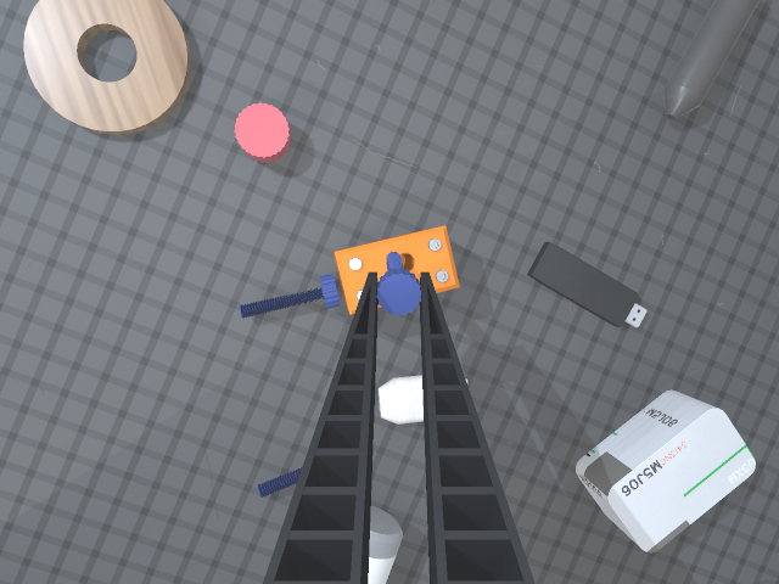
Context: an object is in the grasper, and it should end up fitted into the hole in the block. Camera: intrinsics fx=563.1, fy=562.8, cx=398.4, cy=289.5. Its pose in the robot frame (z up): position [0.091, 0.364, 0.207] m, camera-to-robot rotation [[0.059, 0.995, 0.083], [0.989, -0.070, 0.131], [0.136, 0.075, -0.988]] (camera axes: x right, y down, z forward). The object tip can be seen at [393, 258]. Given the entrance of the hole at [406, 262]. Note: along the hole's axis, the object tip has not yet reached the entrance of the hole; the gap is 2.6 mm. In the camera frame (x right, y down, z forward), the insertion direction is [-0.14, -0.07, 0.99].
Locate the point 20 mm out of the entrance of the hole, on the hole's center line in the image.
[416, 264]

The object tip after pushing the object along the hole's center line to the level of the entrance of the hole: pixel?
[392, 258]

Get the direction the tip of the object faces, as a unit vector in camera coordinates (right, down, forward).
[-0.05, -0.33, 0.94]

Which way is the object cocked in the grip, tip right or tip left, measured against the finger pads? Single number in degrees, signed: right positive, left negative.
-3

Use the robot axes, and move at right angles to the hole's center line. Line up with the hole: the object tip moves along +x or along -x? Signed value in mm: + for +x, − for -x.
1.5

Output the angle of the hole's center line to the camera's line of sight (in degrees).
9 deg

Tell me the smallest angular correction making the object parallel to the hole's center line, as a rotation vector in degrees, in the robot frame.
[-5, -15, 0]

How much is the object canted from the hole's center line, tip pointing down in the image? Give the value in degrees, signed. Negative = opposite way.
-15

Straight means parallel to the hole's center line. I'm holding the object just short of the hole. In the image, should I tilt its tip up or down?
Down

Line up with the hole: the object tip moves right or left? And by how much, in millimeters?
Right, 4.4 mm

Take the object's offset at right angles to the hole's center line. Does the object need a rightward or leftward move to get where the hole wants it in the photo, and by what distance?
Rightward, 4.4 mm

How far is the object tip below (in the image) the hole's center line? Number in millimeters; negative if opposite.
-1.3

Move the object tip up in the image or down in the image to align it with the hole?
Down

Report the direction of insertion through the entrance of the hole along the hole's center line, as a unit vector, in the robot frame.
[0.00, 0.00, -1.00]

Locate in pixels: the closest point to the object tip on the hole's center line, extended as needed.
[407, 262]

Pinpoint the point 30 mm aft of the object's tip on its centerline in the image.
[398, 289]

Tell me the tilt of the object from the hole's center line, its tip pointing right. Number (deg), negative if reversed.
5

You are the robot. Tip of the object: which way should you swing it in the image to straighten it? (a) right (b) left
b

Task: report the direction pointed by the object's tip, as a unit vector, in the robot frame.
[-0.26, 0.09, -0.96]
